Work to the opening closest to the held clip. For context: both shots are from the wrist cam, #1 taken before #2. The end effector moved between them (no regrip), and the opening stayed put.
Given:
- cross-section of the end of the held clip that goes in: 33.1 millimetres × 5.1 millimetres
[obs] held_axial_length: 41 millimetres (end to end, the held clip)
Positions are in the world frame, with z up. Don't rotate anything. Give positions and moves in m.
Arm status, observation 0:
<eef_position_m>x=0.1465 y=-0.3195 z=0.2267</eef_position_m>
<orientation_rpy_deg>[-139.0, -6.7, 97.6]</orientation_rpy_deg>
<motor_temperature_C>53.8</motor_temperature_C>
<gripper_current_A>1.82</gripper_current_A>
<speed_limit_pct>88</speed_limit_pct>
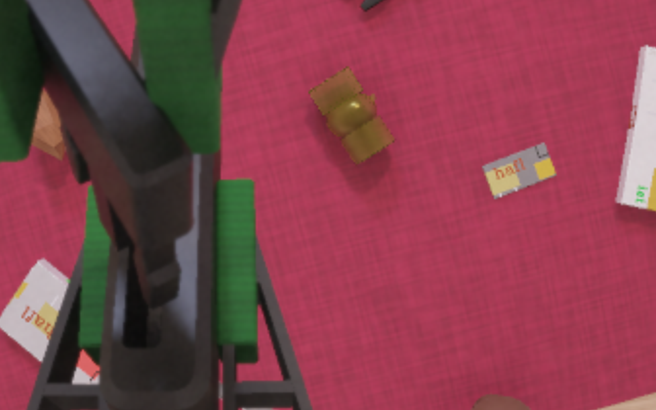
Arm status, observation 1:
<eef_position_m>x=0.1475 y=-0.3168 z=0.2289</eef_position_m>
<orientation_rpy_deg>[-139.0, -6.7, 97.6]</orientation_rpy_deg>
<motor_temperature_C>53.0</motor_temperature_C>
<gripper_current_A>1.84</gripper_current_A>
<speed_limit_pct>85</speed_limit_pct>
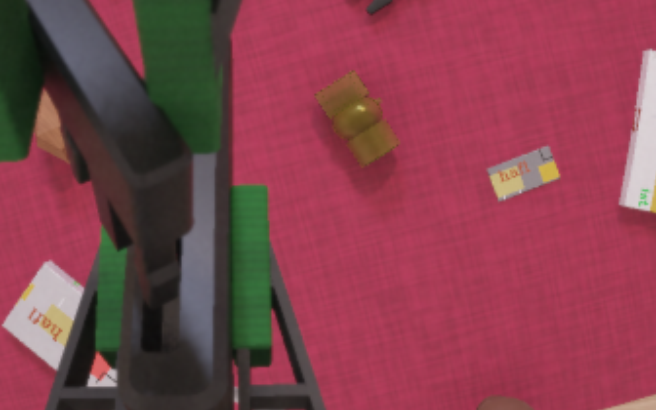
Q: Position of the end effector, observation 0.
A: x=0.1465 y=-0.3195 z=0.2267

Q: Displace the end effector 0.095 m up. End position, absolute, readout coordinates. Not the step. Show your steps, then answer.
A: Now at x=0.1475 y=-0.3168 z=0.2289
Move by x=0.0000 y=0.0000 z=0.0950
x: 0.1475 + 0.0000 = 0.1475
y: -0.3168 + 0.0000 = -0.3168
z: 0.2289 + 0.0950 = 0.3239
Answer: x=0.1475 y=-0.3168 z=0.3239
